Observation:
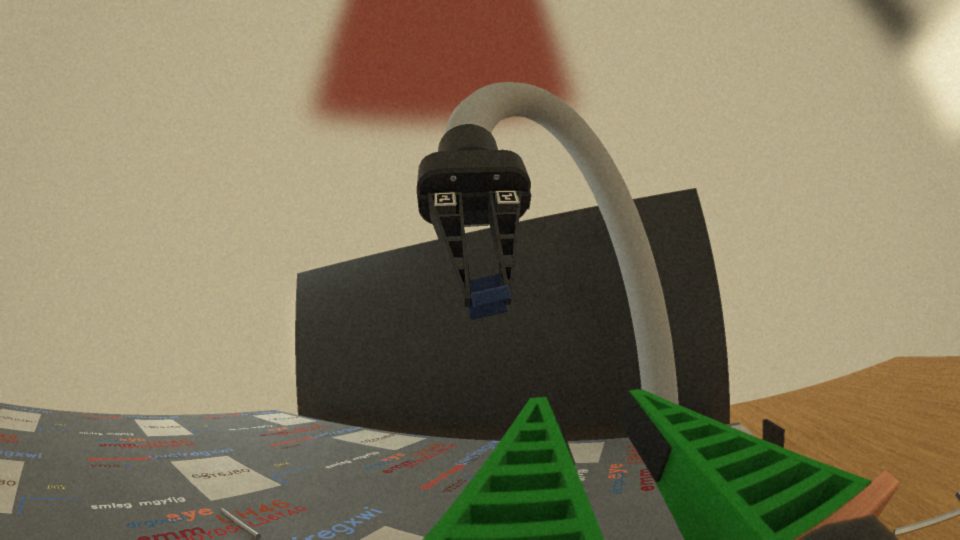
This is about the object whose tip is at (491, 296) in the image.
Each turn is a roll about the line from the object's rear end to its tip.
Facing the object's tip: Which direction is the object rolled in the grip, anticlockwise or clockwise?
anticlockwise

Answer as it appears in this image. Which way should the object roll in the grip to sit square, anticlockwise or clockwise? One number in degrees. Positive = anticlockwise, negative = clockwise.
-9.5

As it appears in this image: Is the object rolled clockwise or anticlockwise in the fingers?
anticlockwise
